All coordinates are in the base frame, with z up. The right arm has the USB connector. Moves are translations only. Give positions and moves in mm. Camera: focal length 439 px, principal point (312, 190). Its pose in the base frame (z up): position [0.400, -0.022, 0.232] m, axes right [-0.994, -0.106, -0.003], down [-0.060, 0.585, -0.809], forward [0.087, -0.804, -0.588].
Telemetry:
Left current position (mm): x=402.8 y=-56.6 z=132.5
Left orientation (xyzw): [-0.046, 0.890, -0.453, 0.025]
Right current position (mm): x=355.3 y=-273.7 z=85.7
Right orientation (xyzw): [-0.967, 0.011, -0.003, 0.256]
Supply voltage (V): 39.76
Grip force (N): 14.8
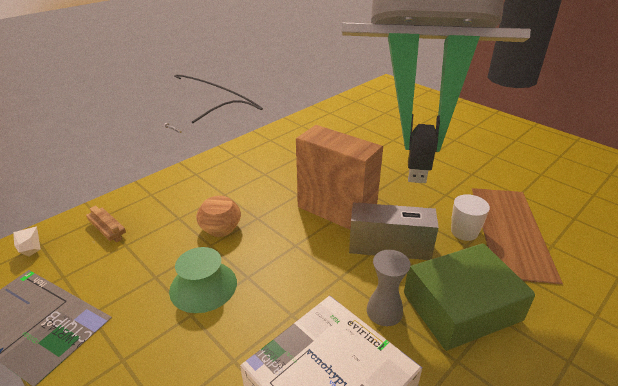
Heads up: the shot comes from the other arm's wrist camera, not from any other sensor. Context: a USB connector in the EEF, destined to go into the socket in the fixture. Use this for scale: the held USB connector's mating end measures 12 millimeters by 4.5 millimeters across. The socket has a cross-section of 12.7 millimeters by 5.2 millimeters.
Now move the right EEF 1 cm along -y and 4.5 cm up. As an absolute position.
x=355.3 y=-283.7 z=130.7
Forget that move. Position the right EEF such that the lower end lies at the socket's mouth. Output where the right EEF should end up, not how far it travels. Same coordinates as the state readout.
x=355.3 y=-273.7 z=55.8
